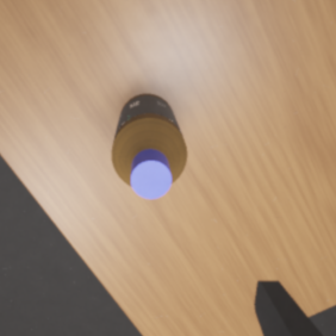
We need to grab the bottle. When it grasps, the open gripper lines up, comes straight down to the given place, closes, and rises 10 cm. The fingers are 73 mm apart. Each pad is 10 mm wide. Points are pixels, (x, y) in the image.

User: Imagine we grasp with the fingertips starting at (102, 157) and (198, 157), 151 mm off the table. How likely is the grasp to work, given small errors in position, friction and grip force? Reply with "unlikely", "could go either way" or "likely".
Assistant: likely
